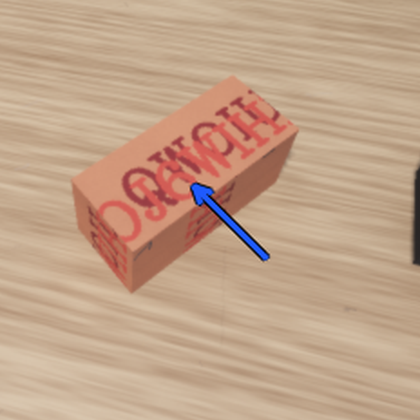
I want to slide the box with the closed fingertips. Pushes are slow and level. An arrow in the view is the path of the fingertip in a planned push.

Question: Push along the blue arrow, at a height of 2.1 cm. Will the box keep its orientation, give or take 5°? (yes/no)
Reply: yes
